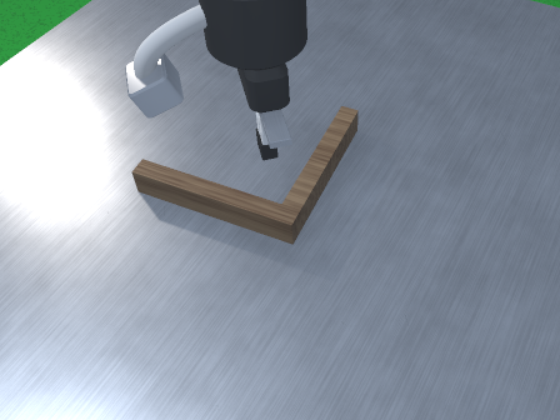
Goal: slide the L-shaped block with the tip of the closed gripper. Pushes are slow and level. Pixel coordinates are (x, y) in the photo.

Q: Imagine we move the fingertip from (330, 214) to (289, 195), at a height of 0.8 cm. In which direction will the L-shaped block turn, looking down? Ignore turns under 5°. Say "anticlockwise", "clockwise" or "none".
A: none
